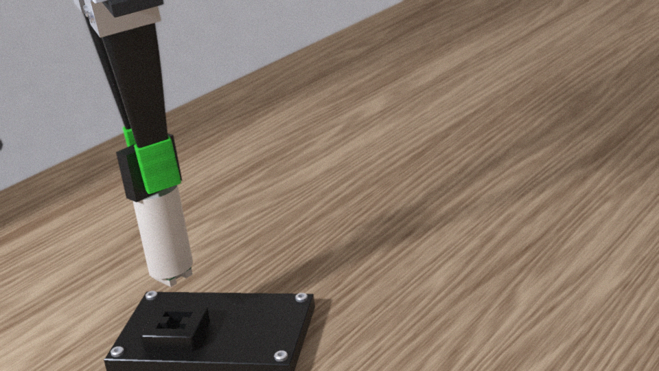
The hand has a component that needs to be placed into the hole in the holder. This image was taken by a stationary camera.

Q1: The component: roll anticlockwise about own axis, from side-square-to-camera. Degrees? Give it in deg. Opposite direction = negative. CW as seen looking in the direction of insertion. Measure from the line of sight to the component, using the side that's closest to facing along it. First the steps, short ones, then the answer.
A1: Across its tip, its midline runs from (162, 283) to (183, 271)
Square to the camera, that would run from (160, 280) to (186, 274)
So it's rolled about 32° anticlockwise
Answer: +32
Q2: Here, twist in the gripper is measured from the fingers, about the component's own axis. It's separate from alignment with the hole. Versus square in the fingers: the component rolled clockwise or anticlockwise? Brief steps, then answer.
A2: Across its tip, its midline runs from (162, 283) to (183, 271)
Square in the fingers, that would run from (160, 281) to (185, 273)
So it's rolled about 21° anticlockwise
Answer: Anticlockwise
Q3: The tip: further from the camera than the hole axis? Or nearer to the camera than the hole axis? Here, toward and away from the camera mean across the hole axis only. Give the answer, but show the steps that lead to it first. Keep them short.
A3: Tip at (173, 277), hole at (174, 320)
Gap along the axis ≈ 19.0 mm
Pushed straight in, it lands at (179, 307)
Its miss has a component of 11.1 px further from the camera
Scale that way ≈ 1.03 px/mm
Offset = 11.1 / 1.03 = 10.8 mm
Answer: Further
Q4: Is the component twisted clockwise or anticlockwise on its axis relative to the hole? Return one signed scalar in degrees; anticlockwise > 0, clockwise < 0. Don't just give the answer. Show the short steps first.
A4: Across its tip, its midline runs from (162, 283) to (183, 271)
Matched to the hole, that would run from (169, 284) to (177, 270)
So it's rolled about 33° clockwise
Answer: -33
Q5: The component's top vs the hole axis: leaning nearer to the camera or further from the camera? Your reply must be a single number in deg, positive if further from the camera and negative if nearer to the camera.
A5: +1
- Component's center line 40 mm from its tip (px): (158, 209)
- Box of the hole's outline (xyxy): [156, 311, 192, 329]
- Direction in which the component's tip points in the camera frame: [0.11, 0.90, 0.42]
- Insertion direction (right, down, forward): [0.09, 0.89, 0.44]
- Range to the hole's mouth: 49.1 cm
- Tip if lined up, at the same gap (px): (168, 289)
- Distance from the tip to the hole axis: 11.3 mm
